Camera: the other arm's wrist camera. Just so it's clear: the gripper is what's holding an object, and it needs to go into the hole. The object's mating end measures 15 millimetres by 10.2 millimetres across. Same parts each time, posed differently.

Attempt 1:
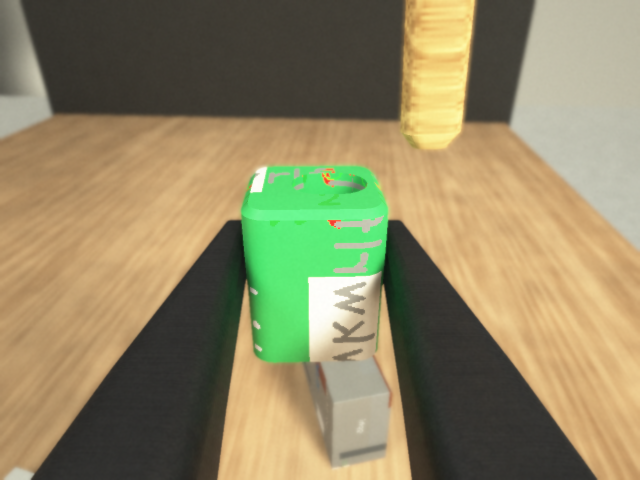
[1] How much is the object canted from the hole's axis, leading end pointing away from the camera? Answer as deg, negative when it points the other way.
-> 0

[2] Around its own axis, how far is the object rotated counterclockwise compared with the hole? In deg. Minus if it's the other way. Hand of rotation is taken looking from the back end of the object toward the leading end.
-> -2

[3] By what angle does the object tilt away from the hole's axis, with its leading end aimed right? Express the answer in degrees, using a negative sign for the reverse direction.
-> +2

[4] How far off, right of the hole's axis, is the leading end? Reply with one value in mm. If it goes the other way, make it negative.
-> +25
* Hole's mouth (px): [329, 183]

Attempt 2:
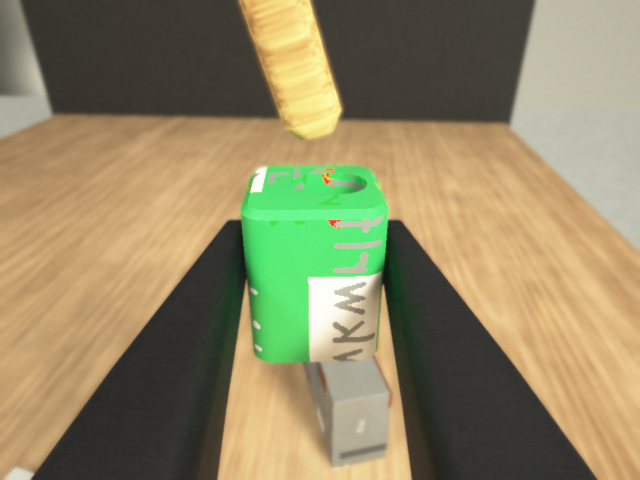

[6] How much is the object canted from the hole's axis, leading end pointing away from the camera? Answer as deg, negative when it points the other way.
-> +2

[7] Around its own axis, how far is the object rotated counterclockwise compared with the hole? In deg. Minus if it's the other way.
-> -2

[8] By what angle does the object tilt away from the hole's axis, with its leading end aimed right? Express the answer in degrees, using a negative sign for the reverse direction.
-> +18

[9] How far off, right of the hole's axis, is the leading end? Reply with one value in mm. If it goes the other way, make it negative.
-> -3

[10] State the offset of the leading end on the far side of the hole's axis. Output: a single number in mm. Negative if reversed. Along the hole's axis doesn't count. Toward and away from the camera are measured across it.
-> 0
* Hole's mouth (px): [329, 183]

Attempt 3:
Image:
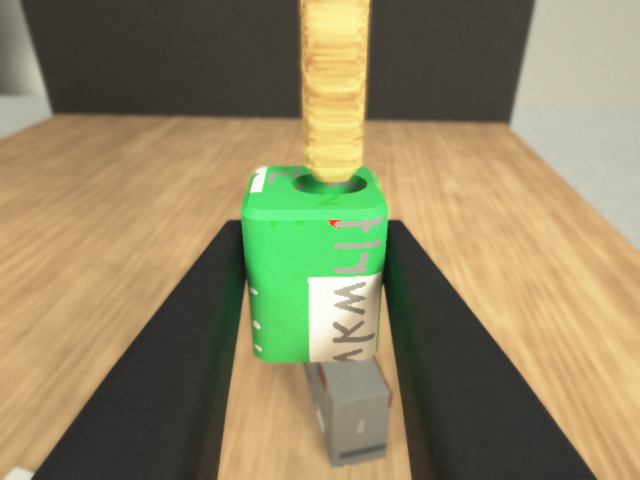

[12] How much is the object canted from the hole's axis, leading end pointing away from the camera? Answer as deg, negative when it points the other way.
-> 0

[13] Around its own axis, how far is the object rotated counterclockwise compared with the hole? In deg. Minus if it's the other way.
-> -1

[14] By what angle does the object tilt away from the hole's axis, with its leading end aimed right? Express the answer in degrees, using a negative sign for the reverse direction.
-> 0

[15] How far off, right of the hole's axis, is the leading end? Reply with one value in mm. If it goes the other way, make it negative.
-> +1

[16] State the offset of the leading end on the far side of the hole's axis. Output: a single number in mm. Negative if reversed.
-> -2
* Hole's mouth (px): [329, 183]

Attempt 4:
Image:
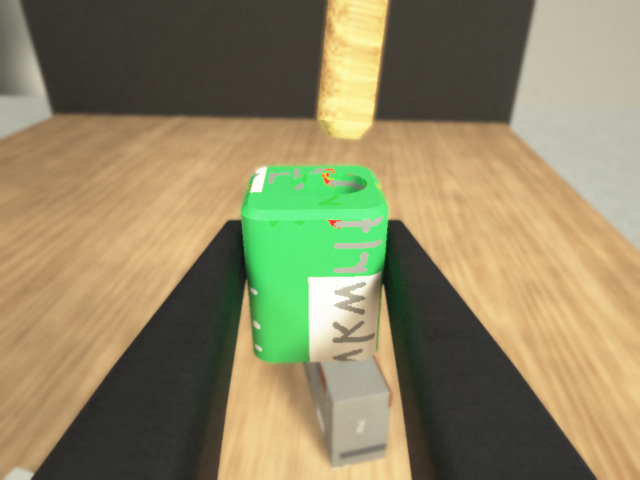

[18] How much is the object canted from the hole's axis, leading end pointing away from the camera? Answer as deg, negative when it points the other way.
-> -12

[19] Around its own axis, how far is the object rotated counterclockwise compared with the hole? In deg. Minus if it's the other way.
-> +22

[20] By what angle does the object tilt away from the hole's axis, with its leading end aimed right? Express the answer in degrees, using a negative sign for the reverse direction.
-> -5

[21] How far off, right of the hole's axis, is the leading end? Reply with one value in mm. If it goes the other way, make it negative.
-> +3

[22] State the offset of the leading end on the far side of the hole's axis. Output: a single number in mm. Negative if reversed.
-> +5
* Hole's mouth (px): [329, 183]

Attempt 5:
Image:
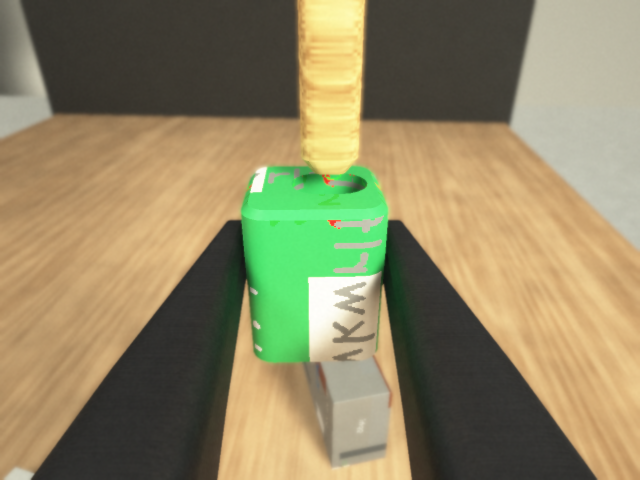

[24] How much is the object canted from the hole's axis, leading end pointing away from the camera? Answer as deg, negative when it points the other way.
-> 0

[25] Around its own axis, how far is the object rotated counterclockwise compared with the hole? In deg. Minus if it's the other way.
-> 0

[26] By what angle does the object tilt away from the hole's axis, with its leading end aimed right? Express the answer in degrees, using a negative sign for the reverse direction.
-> 0

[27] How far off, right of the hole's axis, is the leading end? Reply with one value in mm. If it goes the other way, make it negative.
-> 0

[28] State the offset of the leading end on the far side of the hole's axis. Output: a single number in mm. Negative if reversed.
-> 0
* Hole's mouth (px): [329, 183]

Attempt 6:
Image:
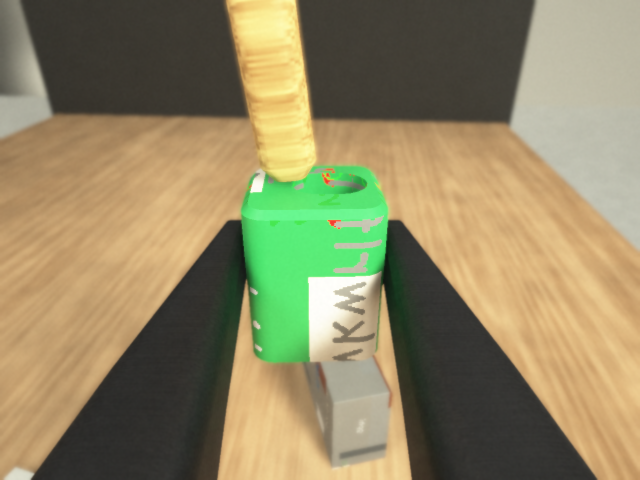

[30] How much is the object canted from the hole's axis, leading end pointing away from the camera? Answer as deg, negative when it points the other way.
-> +3

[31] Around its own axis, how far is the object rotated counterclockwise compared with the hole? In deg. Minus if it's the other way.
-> -4

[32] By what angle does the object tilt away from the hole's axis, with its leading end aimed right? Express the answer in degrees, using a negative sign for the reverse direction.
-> +7

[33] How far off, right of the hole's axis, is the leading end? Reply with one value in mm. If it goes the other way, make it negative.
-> -10

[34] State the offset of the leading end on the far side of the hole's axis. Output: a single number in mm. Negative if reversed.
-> 0
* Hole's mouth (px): [329, 183]

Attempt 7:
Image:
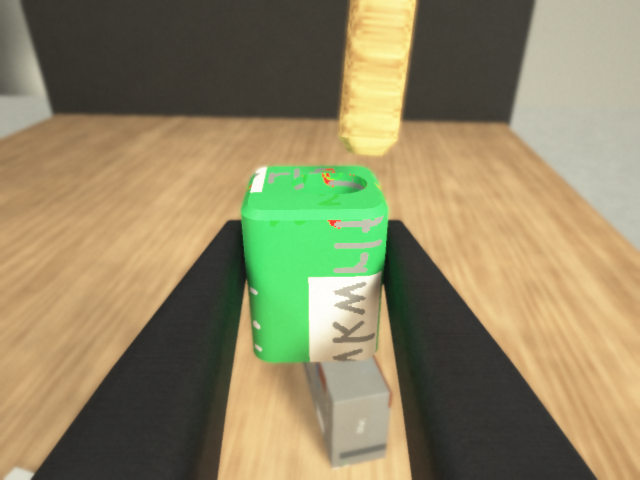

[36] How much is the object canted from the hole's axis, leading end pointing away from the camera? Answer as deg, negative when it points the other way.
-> -8

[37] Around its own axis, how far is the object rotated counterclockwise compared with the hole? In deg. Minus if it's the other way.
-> +2

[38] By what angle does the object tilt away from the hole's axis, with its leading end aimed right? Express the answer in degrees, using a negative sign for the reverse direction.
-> -4

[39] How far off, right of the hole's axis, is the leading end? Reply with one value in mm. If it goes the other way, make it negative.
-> +9

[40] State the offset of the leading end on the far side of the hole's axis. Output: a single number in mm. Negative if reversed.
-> -1
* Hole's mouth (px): [329, 183]

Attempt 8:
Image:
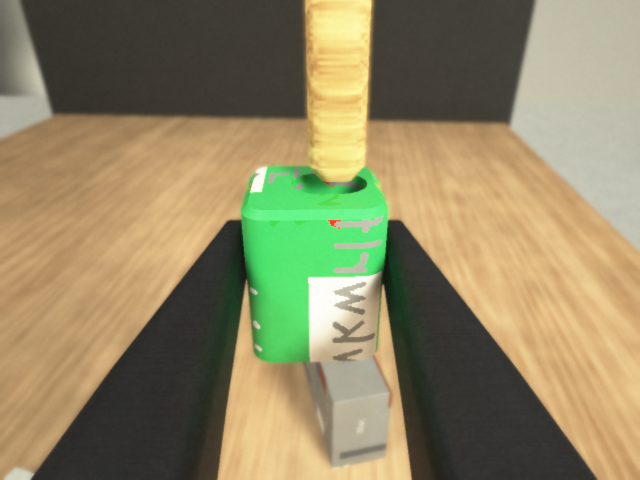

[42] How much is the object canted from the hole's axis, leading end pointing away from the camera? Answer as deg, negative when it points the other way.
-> 0

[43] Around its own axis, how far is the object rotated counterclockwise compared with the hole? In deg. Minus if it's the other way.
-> 0

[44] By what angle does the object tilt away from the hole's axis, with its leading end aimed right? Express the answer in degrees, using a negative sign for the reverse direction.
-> 0

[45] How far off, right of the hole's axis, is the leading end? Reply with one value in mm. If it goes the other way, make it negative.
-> +2

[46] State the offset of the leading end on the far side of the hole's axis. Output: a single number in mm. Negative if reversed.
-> +1
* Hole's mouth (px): [329, 183]
